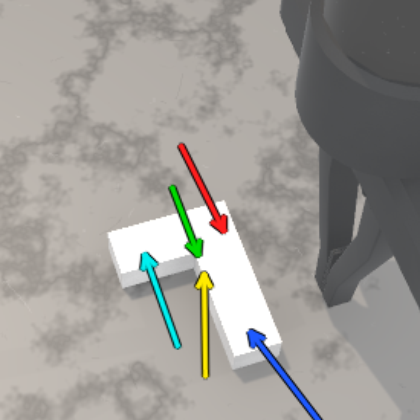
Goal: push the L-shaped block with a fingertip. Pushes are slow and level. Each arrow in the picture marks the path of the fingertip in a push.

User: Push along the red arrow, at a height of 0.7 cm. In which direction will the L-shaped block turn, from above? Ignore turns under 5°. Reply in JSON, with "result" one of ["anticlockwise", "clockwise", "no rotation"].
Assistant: {"result": "clockwise"}
